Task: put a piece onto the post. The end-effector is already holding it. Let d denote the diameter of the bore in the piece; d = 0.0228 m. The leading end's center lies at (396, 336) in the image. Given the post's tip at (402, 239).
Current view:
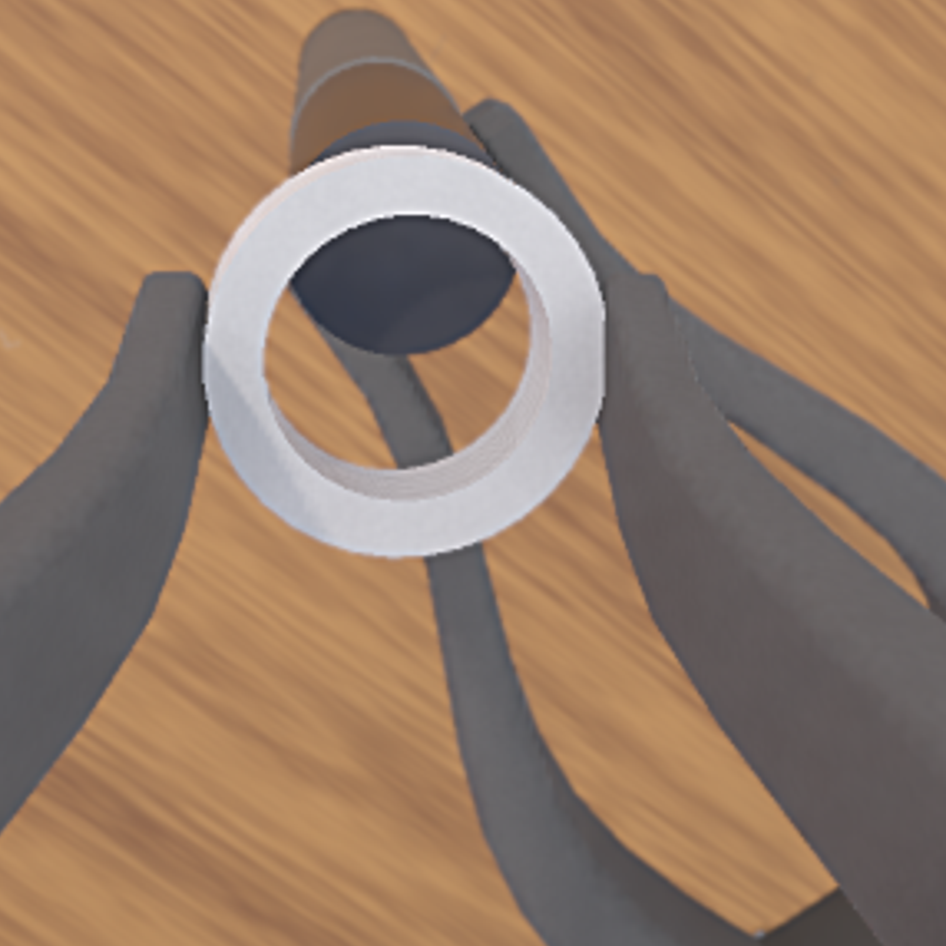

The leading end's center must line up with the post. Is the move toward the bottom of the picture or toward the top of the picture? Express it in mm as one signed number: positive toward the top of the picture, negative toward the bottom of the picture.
7.8
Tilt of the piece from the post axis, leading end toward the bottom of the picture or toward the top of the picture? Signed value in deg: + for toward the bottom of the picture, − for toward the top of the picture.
2
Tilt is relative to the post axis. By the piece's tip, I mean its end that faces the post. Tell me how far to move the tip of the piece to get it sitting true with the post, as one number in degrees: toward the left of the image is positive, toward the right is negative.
-4°
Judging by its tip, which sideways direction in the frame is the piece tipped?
Left
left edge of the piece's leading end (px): (203, 342)
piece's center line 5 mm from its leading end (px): (404, 350)
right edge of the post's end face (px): (521, 238)
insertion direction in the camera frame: [-0.05, -0.15, 0.99]
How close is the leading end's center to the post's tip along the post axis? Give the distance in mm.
Can't tell exactly from nearly end-on: probably 0 to 8 mm. A look from the side would settle it.
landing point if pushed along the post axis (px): (395, 330)
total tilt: 5°
